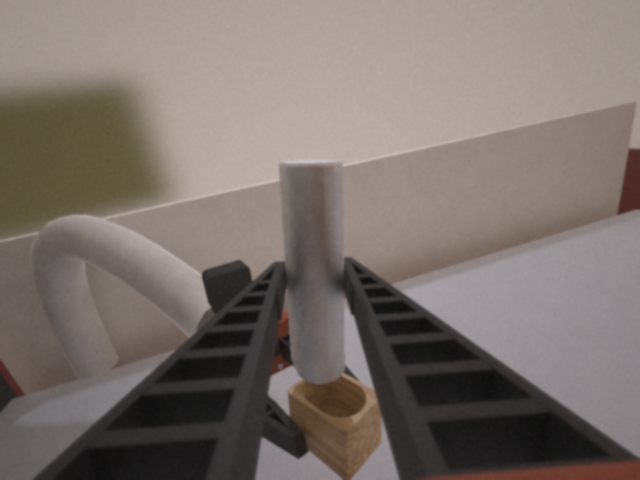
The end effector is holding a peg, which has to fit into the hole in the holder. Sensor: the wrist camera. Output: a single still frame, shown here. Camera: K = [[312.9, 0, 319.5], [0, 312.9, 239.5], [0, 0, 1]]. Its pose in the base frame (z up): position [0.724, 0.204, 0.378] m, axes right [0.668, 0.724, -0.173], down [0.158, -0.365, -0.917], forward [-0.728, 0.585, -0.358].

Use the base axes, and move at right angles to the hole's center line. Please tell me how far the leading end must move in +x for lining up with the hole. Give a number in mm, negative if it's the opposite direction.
11.1
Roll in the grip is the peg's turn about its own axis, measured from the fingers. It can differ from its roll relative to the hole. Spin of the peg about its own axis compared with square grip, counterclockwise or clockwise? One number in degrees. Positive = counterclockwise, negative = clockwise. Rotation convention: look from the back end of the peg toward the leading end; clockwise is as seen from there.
16
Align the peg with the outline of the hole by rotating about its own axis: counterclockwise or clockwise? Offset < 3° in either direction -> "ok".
Counterclockwise
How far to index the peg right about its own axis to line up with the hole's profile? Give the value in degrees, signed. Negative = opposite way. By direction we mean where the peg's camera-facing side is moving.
28
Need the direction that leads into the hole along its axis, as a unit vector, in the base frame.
[0.00, -0.16, -0.99]
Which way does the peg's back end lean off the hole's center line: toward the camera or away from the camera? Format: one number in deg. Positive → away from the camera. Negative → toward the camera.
-1
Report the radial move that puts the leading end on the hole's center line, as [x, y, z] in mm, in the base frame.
[11.1, 0.6, -0.1]
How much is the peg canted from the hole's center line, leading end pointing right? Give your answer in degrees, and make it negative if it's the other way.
-1
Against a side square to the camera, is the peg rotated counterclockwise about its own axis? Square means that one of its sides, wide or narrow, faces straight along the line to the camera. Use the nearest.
Yes
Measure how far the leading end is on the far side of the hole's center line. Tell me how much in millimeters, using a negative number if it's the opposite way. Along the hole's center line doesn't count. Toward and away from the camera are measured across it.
8.0
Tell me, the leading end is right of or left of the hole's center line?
Left
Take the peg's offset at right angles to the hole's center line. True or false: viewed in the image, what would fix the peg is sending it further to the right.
True
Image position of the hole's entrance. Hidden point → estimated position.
(333, 392)
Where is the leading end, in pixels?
(317, 362)
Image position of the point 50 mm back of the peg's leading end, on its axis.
(313, 276)
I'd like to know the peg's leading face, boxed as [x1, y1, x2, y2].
[293, 343, 342, 383]
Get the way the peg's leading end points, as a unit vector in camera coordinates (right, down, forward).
[0.03, 0.96, 0.28]
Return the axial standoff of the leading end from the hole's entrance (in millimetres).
13.4 mm
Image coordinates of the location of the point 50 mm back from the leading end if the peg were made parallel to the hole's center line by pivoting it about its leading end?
(311, 275)
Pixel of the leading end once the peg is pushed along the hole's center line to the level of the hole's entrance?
(318, 382)
